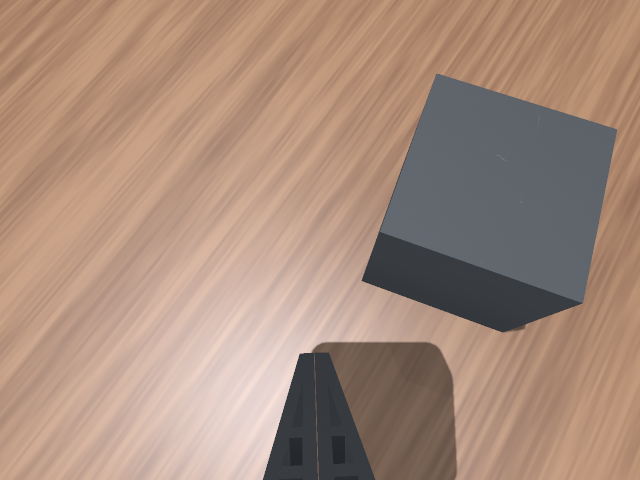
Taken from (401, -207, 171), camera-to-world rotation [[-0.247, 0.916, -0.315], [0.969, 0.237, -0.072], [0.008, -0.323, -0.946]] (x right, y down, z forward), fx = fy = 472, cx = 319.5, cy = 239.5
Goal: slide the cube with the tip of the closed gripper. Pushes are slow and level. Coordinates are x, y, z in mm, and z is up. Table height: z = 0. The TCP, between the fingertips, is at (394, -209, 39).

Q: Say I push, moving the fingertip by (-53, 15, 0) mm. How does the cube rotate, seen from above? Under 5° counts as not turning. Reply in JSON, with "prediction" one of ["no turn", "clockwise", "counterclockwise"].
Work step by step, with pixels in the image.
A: The push goes from (314, 372) to (407, 208).
In the image, it goes mostly up.
The center of mass is at (472, 214). Projected to the push's height, it's at (485, 199).
The push's line passes left of the center of mass.
Pushing up, left of the center of mass, turns it clockwise.
Answer: {"prediction": "clockwise"}

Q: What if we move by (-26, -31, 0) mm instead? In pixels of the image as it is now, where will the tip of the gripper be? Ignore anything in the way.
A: (234, 256)

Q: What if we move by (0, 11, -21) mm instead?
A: (349, 385)

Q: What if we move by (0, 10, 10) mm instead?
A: (352, 378)

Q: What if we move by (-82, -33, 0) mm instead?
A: (281, 95)

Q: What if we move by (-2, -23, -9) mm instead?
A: (238, 347)

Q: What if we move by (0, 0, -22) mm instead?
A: (315, 376)
